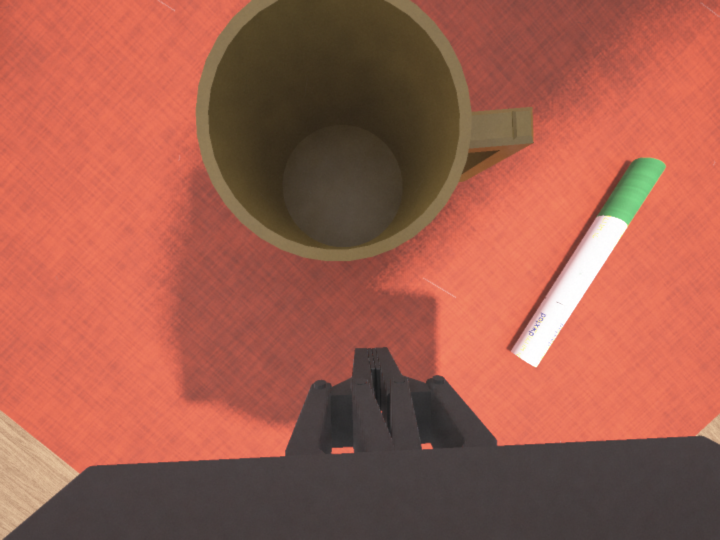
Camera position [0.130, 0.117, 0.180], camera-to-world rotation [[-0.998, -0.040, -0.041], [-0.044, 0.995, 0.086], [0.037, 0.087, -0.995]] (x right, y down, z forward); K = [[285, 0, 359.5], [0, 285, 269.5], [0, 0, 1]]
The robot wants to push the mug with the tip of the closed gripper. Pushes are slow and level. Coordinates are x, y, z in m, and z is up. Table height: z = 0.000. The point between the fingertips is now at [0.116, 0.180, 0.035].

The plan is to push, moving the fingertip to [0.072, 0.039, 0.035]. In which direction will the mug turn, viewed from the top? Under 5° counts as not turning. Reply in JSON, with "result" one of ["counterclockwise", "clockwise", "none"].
{"result": "counterclockwise"}

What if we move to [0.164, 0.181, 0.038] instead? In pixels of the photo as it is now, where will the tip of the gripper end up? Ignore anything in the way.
[277, 369]

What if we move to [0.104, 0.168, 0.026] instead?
[391, 338]

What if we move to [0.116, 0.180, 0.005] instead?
[367, 346]

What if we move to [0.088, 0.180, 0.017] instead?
[415, 354]

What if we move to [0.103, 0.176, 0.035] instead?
[395, 360]

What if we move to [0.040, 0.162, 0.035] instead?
[515, 337]
